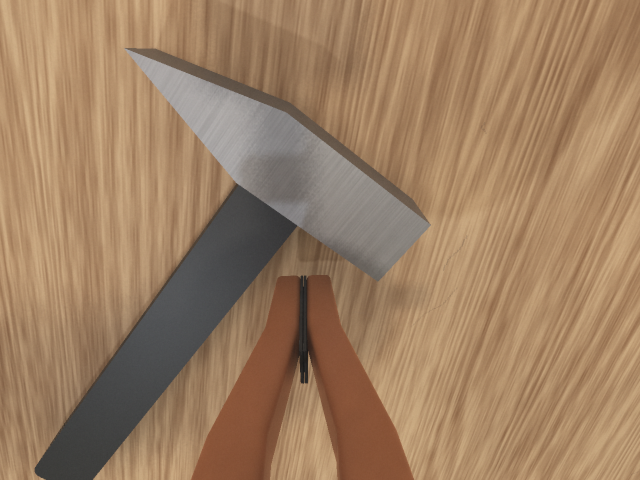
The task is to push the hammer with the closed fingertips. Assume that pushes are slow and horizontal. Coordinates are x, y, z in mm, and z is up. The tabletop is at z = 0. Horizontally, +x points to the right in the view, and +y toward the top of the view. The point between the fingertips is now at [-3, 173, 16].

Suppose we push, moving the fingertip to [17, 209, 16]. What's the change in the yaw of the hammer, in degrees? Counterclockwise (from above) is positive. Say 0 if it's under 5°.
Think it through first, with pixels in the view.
The push goes from [304, 290] to [367, 186].
In the view, it goes mostly up.
The center of mass is at [288, 191]. Projected to the push's height, it's at [287, 195].
The push's line passes right of the center of mass.
Pushing up, right of the center of mass, turns it counterclockwise.
Answer: 32

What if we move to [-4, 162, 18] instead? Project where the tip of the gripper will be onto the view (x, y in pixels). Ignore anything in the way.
[301, 323]
